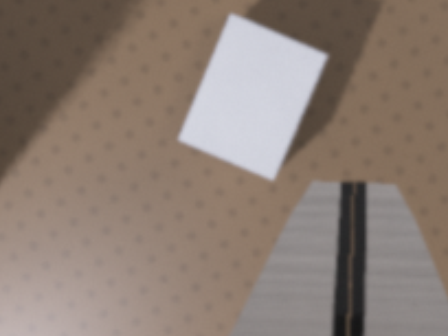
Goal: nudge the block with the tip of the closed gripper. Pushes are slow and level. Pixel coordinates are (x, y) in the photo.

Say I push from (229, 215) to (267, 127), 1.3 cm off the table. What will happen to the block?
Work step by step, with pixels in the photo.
In the photo, it goes mostly up.
The center of mass is at (257, 95).
The push's line passes right of the center of mass.
Pushing up, right of the center of mass, turns it counterclockwise.
Answer: It slides, and turns counterclockwise by about 25° (seen from above).
